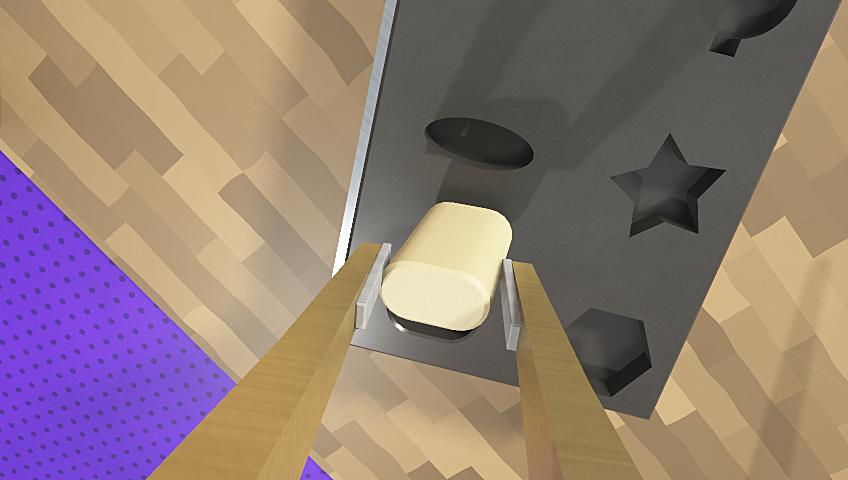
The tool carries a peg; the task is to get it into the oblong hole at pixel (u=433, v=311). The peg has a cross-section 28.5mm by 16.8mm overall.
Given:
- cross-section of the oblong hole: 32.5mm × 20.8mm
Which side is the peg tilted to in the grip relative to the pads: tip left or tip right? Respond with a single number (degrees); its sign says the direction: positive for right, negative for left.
+10
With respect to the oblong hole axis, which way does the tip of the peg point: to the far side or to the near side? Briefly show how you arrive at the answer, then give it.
Tip at (467, 228)
30 mm back along its center line: (447, 269)
If it were straight, that would be at (466, 264)
The difference has a component of 8.1 px to the far side
At about 3.42 px/mm, that's 8.1 / 3.42 = 2.4 mm
Its rear end leans asin(2.4 / 30) = 5° that way, so its tip points to the near side
So: Near side
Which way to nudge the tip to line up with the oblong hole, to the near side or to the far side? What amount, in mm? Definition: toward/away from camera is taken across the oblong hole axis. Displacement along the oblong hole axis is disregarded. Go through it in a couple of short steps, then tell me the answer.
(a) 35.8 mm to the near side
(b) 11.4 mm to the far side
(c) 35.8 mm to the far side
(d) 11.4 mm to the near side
Tip at (467, 228), oblong hole at (433, 311)
Gap along the axis ≈ 10.1 mm
Pushed straight in, it lands at (468, 219)
Its miss has a component of 95.3 px to the near side
Scale that way ≈ 2.66 px/mm
Offset = 95.3 / 2.66 = 35.8 mm
So: c
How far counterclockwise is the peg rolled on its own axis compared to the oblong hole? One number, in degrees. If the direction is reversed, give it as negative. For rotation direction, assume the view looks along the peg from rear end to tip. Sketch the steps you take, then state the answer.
Across its tip, its midline runs from (428, 221) to (507, 236)
Matched to the oblong hole, that would run from (429, 217) to (506, 241)
So it's rolled about 7° counterclockwise
So: +7
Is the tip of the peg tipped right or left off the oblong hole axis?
Right
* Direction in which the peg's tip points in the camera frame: [0.26, -0.38, 0.89]
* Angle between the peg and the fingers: 11°
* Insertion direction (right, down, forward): [0.08, -0.33, 0.94]
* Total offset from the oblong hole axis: 36.8 mm
